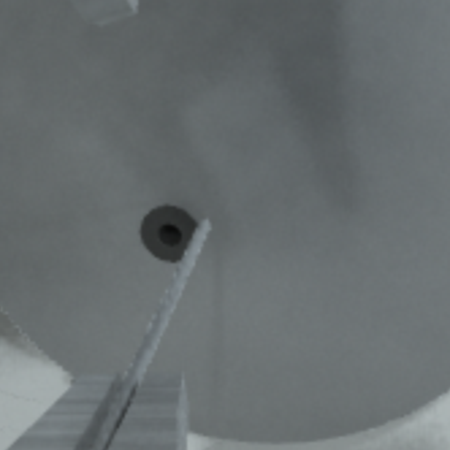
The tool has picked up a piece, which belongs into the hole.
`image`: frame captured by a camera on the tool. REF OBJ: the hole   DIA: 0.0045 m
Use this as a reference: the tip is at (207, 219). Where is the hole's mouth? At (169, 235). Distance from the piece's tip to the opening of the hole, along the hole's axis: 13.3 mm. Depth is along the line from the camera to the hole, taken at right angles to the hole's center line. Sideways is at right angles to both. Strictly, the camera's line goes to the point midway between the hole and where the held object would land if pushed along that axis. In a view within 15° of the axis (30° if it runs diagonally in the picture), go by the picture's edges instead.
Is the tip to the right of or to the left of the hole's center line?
right
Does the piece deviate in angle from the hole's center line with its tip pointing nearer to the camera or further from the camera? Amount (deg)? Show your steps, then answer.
If it were straight, the piece would be seen about 25° from end-on
It's seen about 25° from end-on
Its back end leans 25 - 25 = 0°
=> 0°
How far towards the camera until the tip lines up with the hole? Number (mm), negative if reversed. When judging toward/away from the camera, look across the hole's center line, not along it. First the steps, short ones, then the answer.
Tip at (207, 219), hole at (169, 235)
Gap along the axis ≈ 13.3 mm
Pushed straight in, it lands at (220, 191)
Its miss has a component of 62.6 px nearer to the camera
Scale that way ≈ 4.84 px/mm
Offset = 62.6 / 4.84 = 12.9 mm
=> -12.9
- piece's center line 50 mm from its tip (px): (138, 367)
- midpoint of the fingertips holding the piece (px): (138, 386)
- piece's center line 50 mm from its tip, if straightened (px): (137, 369)
